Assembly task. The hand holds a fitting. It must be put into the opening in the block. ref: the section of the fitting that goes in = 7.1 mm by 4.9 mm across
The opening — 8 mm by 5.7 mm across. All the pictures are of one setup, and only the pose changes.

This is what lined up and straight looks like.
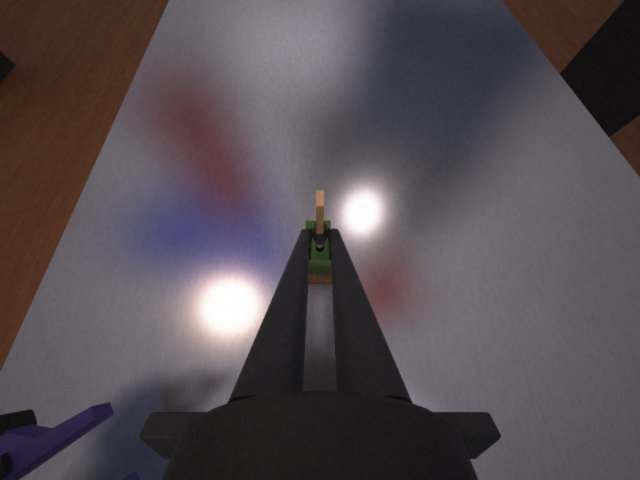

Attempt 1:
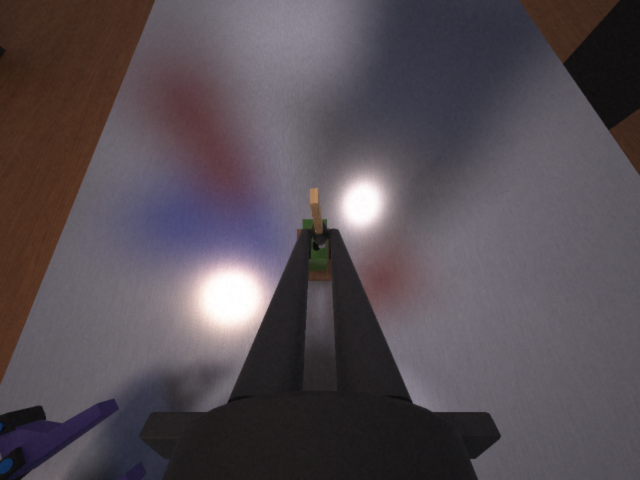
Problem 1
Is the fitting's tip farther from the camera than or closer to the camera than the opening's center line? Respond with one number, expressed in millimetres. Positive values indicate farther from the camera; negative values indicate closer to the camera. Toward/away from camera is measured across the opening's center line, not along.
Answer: -2.2
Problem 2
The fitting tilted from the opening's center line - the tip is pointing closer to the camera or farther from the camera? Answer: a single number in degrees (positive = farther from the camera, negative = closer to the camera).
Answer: -5
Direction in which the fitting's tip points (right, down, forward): [0.08, 0.45, 0.89]

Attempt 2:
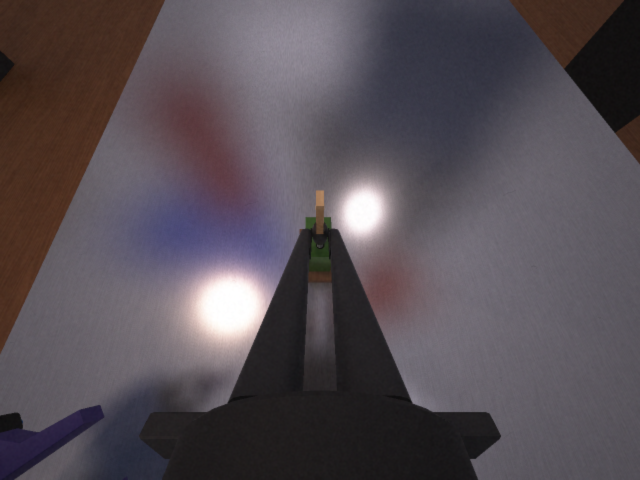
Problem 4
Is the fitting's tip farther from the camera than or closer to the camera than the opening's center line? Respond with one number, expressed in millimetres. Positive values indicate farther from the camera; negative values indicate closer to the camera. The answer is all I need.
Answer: -0.1
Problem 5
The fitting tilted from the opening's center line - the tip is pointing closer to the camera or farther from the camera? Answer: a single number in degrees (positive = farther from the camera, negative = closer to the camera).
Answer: 0
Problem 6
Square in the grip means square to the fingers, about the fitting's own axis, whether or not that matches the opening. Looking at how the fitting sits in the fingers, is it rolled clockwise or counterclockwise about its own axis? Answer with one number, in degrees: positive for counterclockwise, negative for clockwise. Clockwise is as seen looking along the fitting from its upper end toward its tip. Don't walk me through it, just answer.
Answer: 0
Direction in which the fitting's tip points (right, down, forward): [0.00, 0.42, 0.91]

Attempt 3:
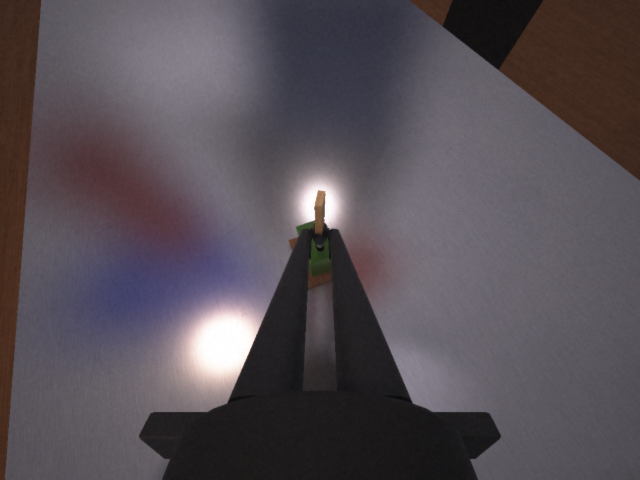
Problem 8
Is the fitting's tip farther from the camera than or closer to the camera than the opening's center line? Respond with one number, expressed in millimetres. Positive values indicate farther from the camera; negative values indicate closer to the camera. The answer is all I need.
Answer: -0.1
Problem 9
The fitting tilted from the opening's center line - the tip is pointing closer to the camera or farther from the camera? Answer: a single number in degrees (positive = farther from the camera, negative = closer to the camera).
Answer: 0
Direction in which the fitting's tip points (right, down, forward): [0.00, 0.42, 0.91]

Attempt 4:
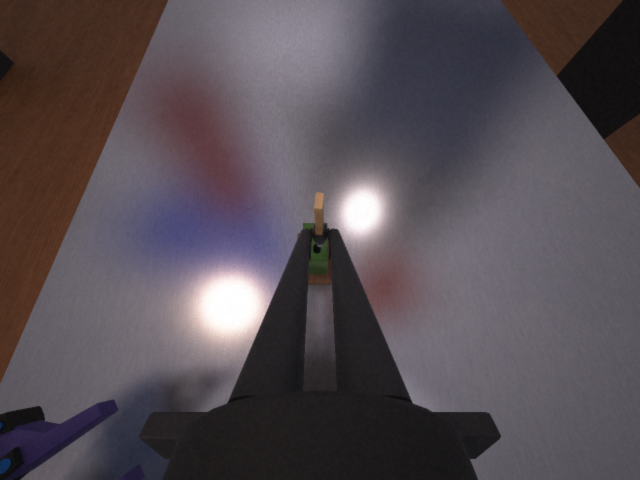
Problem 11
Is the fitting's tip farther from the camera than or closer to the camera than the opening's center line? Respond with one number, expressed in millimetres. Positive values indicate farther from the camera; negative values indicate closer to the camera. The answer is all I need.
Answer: 0.2
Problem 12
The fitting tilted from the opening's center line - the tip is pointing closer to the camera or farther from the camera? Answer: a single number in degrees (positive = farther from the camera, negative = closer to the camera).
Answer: 2
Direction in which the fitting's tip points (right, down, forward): [0.01, 0.39, 0.92]

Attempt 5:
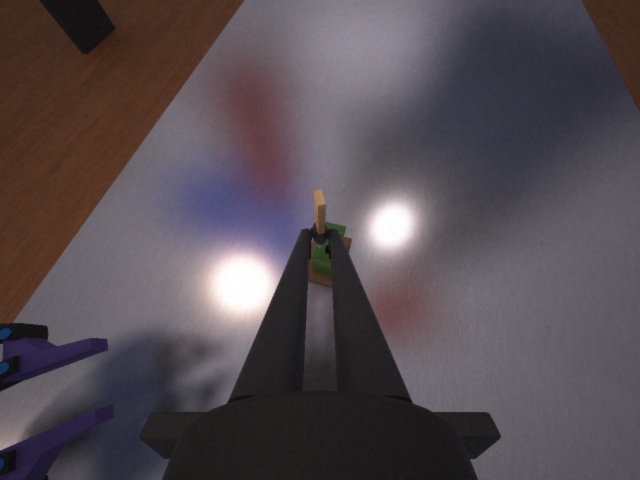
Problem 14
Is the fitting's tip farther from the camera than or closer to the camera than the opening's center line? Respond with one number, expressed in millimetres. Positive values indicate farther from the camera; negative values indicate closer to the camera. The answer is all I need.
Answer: 0.6
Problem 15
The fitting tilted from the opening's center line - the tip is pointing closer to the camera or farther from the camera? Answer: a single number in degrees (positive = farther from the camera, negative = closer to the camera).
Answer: -1
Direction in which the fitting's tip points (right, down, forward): [0.00, 0.43, 0.90]

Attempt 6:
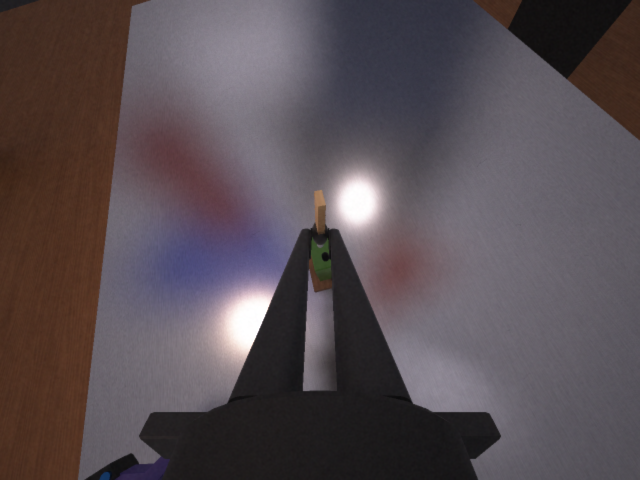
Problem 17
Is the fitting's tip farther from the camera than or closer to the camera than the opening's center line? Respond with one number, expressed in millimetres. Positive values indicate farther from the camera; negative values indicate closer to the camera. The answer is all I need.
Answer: 0.9
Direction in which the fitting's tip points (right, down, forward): [0.00, 0.42, 0.91]

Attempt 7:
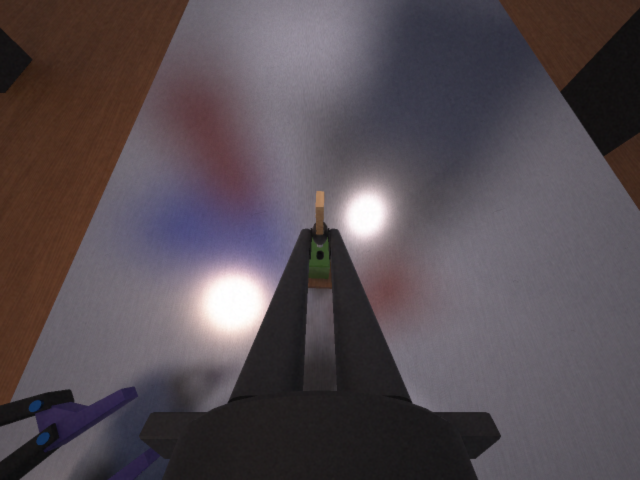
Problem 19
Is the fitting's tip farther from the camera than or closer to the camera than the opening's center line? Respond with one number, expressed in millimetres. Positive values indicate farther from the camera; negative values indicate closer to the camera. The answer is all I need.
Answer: 0.1
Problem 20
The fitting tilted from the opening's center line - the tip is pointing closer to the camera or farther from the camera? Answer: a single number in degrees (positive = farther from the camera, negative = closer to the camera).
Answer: 0
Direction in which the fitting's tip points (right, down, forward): [0.00, 0.41, 0.91]
